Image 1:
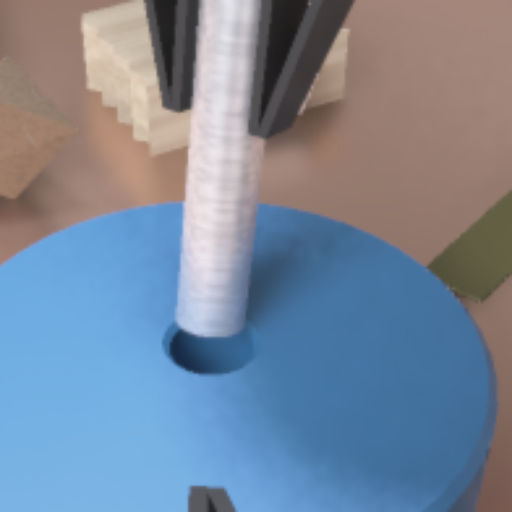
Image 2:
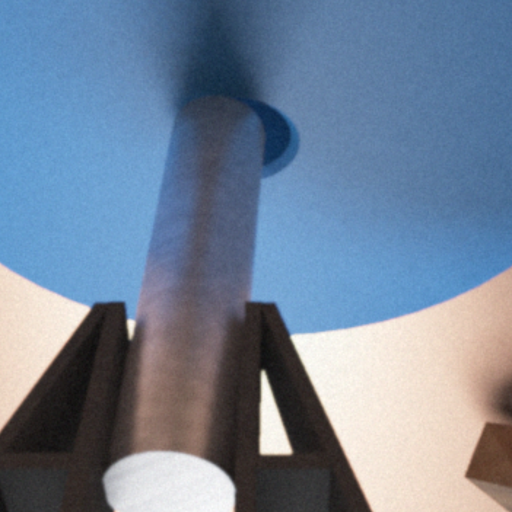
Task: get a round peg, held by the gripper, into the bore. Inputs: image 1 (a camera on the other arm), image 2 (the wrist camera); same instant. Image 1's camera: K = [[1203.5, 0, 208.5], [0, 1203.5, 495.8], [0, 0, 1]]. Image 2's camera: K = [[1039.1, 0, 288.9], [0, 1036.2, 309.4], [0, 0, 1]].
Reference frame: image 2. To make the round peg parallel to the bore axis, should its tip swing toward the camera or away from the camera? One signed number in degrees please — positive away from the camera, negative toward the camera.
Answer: -14
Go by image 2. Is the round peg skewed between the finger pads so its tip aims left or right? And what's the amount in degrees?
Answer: Right, 2°
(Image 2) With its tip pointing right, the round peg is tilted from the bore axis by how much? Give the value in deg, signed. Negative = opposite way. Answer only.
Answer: 3
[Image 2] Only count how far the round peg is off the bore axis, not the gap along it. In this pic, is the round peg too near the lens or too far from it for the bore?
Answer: Too near
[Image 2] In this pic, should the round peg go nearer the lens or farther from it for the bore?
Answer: Farther
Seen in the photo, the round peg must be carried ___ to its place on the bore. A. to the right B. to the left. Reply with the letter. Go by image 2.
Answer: A
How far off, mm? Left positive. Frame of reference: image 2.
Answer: 2.4 mm
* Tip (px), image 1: (210, 320)
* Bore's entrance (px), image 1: (211, 341)
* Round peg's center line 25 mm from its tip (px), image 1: (222, 190)
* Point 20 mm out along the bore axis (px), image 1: (210, 252)
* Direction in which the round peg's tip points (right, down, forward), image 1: [-0.08, 0.81, 0.58]
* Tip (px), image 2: (218, 135)
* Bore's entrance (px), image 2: (235, 141)
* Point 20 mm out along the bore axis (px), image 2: (231, 260)
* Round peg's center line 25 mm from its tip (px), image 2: (201, 258)
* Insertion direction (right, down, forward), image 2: [0.00, -0.85, 0.52]
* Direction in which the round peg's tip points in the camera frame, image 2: [0.03, -0.70, 0.71]
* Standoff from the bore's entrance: 1.7 mm
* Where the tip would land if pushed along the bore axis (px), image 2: (218, 126)
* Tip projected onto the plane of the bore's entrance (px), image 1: (210, 327)
